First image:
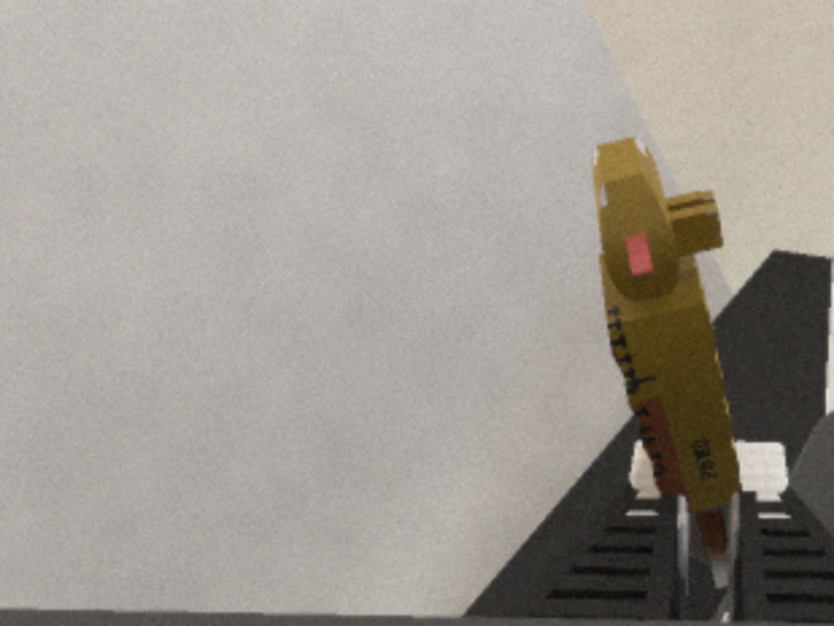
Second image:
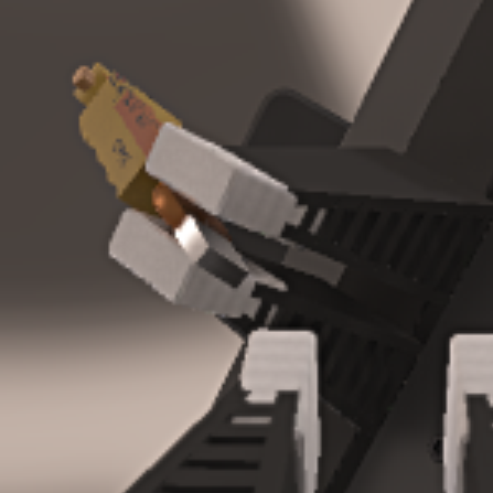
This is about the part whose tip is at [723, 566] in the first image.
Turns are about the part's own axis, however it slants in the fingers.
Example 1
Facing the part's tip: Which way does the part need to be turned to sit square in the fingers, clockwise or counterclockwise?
counterclockwise
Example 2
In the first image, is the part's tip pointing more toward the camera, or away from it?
away
